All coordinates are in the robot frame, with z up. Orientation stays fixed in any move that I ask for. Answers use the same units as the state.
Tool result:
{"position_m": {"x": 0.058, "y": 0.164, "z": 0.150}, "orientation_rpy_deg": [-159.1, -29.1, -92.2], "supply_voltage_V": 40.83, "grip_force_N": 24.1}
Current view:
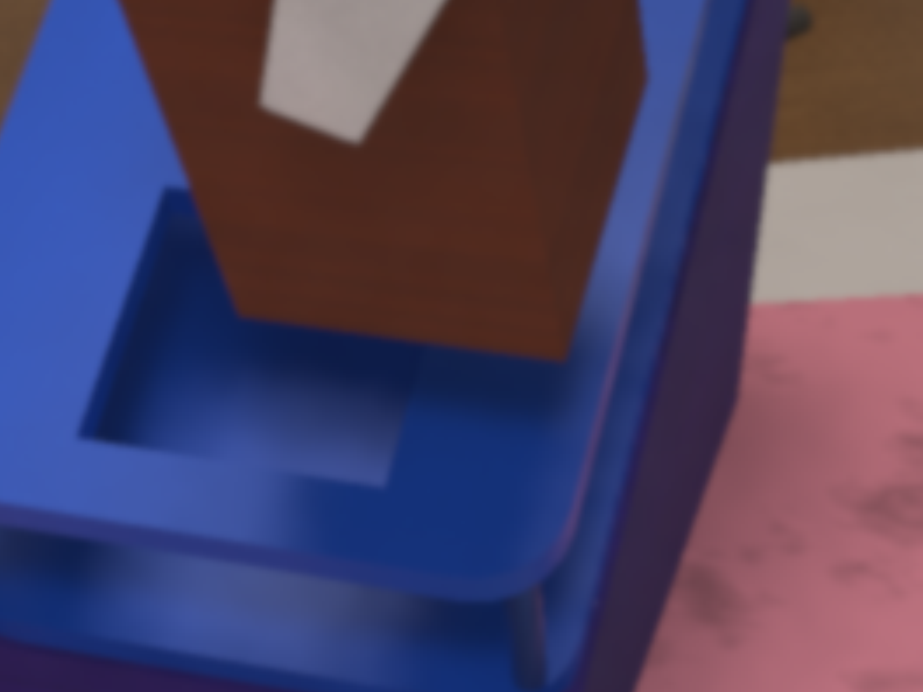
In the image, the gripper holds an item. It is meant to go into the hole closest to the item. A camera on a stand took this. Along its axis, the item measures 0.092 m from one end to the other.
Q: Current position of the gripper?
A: {"x": 0.058, "y": 0.164, "z": 0.150}
